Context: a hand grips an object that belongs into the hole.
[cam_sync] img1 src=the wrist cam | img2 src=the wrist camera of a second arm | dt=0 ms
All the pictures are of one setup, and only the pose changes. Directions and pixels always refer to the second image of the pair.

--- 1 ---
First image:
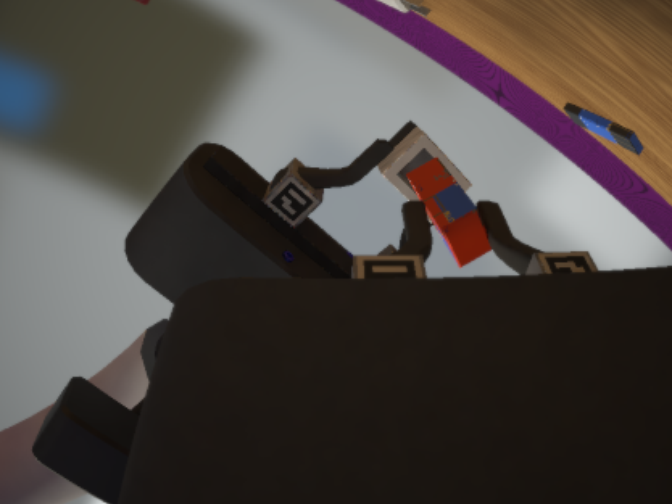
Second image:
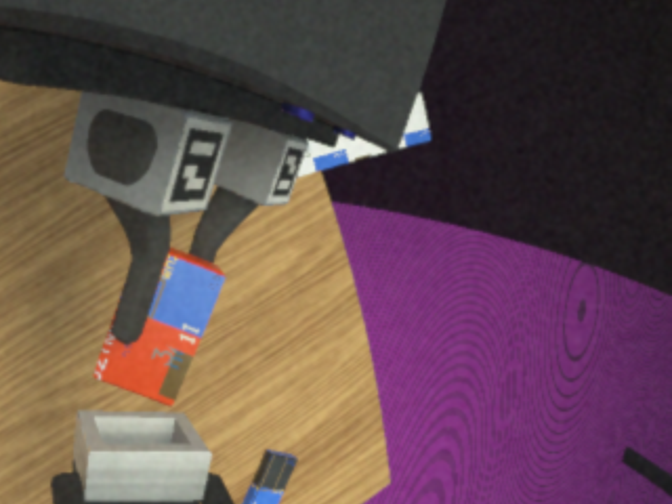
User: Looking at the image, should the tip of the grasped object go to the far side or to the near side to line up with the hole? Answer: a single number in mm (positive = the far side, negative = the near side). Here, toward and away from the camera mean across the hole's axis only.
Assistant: +0.9
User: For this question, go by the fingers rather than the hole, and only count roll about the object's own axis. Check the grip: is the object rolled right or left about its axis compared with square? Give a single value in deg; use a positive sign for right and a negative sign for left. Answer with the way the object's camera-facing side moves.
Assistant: +29
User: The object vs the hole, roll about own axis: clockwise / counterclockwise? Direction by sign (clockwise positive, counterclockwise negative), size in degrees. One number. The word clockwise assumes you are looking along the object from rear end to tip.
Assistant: +15
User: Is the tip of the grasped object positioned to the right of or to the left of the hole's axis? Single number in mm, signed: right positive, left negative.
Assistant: -3.2
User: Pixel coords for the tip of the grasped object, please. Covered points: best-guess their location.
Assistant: (133, 384)
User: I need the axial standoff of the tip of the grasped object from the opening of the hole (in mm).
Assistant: 11.6 mm

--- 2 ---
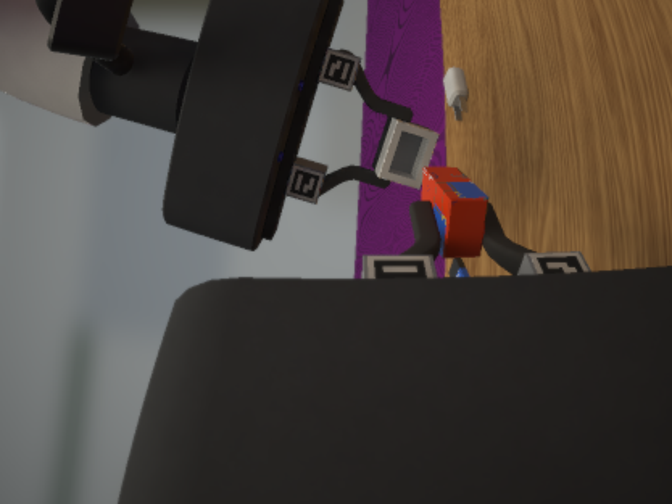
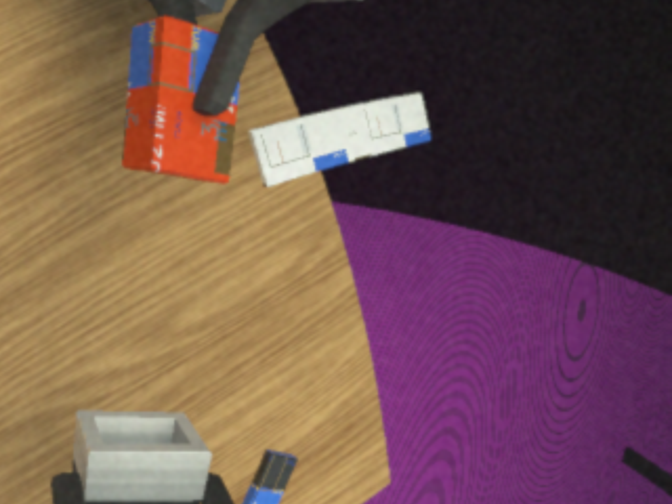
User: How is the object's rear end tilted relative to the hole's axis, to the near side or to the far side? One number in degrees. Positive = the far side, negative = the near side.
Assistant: +2
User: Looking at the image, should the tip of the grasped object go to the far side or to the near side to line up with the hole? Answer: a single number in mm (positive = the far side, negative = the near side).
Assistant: +1.2
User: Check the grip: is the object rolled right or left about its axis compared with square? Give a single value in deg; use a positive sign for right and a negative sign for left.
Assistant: 0
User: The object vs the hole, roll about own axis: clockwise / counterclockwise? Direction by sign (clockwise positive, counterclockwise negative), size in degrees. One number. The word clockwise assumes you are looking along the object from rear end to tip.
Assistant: -17
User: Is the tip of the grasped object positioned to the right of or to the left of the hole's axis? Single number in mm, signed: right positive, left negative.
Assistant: +2.0
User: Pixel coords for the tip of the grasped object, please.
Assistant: (175, 175)
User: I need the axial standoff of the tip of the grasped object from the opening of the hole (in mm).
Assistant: 58.8 mm

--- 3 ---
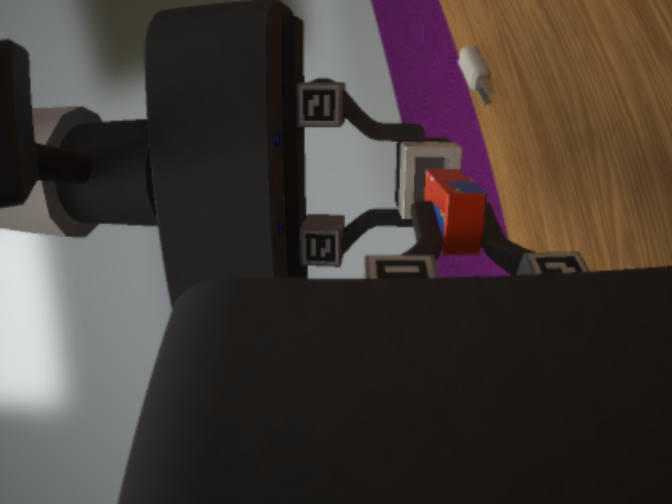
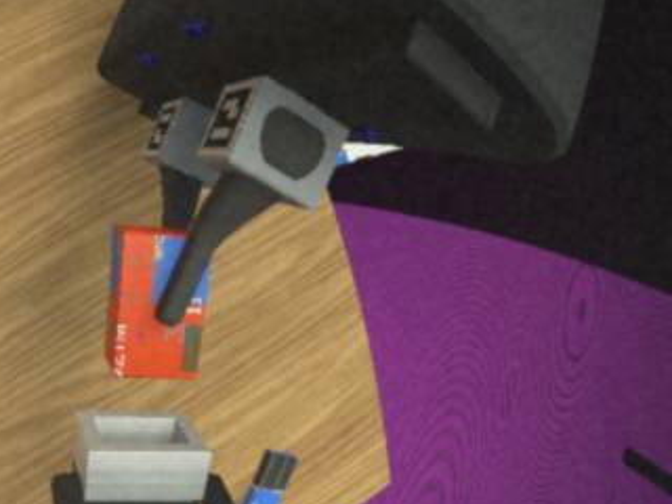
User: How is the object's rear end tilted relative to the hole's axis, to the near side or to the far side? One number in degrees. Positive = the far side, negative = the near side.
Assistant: 0
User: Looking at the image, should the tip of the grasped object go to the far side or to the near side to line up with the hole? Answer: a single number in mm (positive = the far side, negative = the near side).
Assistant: 0.0
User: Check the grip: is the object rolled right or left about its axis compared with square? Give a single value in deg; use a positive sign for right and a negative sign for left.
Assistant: 0
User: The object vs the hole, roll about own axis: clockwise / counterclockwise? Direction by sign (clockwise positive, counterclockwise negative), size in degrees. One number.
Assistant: 0
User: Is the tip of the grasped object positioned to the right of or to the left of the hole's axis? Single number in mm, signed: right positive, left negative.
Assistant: 0.0
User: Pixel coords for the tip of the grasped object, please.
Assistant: (148, 369)
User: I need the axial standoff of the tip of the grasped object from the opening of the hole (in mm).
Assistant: 15.2 mm

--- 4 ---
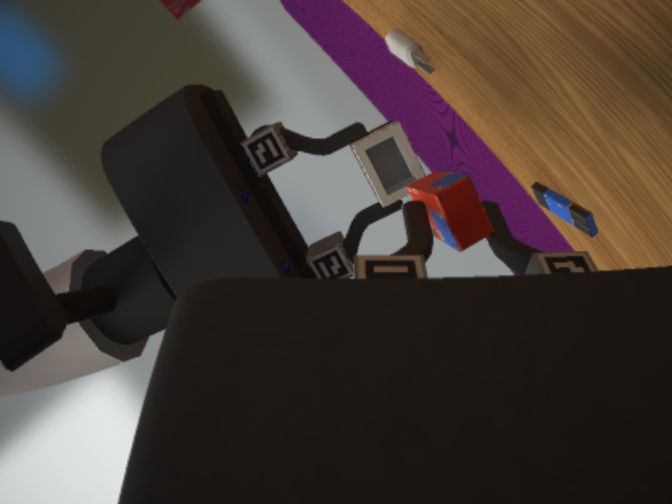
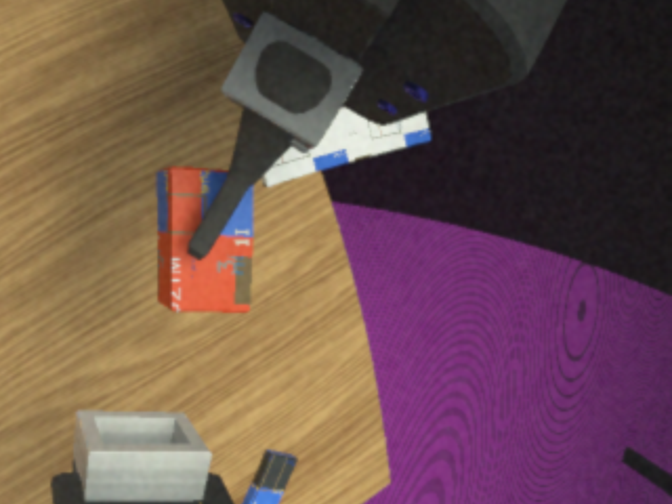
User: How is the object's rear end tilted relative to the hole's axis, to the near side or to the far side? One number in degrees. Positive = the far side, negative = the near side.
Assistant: +4
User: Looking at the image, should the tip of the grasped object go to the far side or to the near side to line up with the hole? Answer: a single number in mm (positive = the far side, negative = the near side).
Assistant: -8.3
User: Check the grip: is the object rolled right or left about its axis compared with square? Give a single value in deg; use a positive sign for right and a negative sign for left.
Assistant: +28
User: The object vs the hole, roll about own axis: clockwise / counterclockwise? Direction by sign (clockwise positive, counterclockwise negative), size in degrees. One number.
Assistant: 0
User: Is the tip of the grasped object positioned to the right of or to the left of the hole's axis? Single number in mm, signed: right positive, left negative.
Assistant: +10.6
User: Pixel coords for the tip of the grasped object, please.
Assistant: (202, 308)
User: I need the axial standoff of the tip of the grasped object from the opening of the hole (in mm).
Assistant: 29.3 mm
